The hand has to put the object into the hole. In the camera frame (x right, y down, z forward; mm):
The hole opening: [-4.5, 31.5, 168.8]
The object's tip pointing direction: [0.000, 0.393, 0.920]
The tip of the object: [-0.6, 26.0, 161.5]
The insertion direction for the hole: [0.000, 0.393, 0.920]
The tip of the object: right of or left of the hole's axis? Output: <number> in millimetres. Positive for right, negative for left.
3.9

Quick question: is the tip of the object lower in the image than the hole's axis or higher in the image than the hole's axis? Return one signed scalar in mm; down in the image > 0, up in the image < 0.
-2.2

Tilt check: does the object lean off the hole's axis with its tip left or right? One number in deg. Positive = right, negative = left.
0
